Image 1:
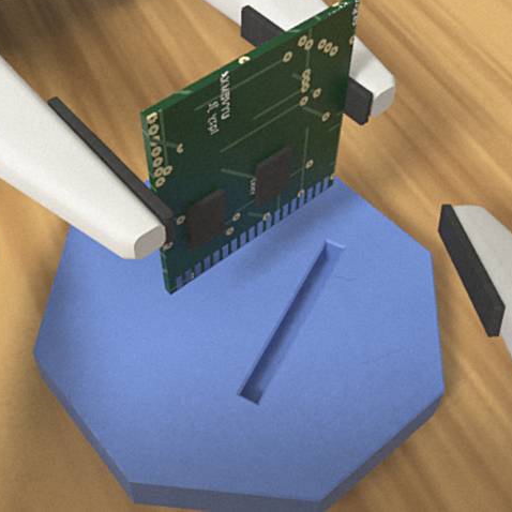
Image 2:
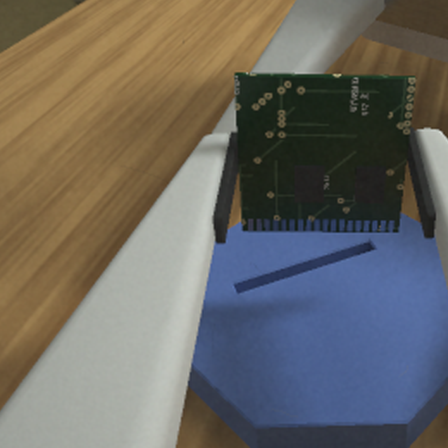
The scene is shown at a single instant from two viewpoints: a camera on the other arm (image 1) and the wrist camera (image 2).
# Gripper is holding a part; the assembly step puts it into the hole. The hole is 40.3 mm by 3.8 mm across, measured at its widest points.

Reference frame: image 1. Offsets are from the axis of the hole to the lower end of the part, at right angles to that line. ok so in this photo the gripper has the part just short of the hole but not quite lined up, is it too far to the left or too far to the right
too far to the left

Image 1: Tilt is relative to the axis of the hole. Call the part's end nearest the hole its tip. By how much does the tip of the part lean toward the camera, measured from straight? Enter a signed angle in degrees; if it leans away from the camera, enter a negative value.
-2°

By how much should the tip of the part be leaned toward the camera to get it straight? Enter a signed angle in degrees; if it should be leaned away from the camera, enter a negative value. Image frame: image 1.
2°

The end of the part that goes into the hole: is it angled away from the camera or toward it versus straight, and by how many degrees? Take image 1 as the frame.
Away from the camera, 2°

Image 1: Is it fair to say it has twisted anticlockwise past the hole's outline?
No

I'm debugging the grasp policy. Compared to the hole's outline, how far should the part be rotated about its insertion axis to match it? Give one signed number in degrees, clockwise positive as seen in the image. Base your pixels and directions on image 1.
-23°

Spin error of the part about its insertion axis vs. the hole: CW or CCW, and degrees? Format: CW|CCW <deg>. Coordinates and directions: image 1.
CW 23

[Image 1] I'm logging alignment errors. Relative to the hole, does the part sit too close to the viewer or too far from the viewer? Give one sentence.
It sits too far from the viewer.

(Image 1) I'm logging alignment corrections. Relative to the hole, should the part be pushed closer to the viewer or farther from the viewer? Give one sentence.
It should be pushed closer to the viewer.
